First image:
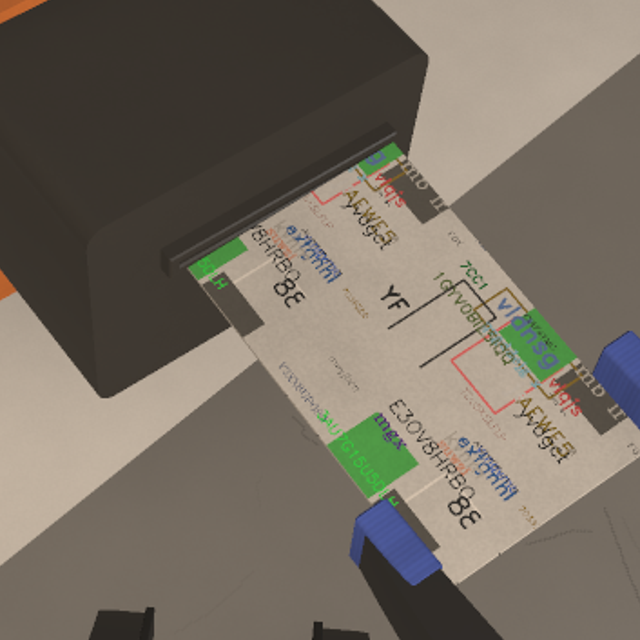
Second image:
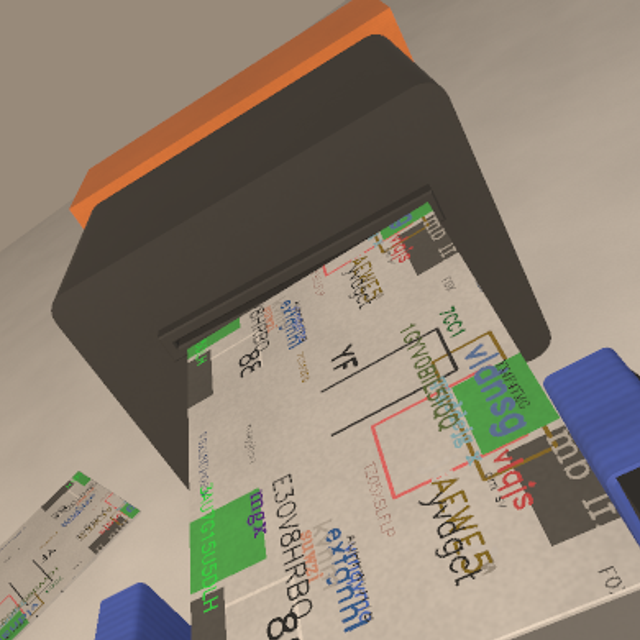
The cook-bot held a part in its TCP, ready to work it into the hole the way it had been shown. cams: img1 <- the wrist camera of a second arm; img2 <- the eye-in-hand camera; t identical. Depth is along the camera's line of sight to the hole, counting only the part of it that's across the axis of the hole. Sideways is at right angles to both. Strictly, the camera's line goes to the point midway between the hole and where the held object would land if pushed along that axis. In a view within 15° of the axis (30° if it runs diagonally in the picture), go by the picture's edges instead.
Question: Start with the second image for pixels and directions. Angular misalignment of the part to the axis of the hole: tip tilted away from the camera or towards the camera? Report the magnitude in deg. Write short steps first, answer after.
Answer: If it were straight, the part would be seen about 25° from end-on
It's seen about 30° from end-on
Its rear end leans 30 - 25 = 5° away from the camera, so its tip points towards the camera
=> towards, 5°

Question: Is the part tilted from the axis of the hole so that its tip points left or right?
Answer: left

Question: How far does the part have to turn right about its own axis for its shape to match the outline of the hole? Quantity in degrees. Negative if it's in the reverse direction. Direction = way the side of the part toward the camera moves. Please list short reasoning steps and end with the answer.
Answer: Across its tip, its midline runs from (194, 346) to (421, 207)
Matched to the hole, that would run from (189, 340) to (425, 215)
So it's rolled about 4° left
=> 4

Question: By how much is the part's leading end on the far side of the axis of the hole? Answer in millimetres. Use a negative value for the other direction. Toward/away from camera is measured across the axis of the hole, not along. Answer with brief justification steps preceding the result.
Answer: The second image: tip at (301, 281), hole at (294, 282)
The first image: tip at (291, 204), hole at (286, 204)
Let g be the gap along the axis, d the offset away from the second image's camera, and s the offset to the right in the second image
s ≈ 1.3 mm
In the second image it looks 0.0 mm out along the axis: 0.42 g + 0.91 d - 0.01 s = 0.0
In the first image it looks 0.7 mm out along the axis: 0.89 g + 0.32 d + 0.33 s = 0.7
Solving: g = 0.4 mm, d = -0.2 mm
=> -0.2
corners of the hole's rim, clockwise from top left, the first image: (185, 260), (382, 148), (381, 152), (185, 264)
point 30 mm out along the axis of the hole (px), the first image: (373, 302)
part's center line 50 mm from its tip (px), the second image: (344, 453)
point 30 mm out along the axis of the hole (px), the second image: (308, 360)
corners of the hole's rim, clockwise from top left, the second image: (179, 340), (419, 212), (422, 218), (182, 345)
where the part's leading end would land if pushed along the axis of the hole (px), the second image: (301, 280)
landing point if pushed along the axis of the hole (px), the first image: (290, 202)
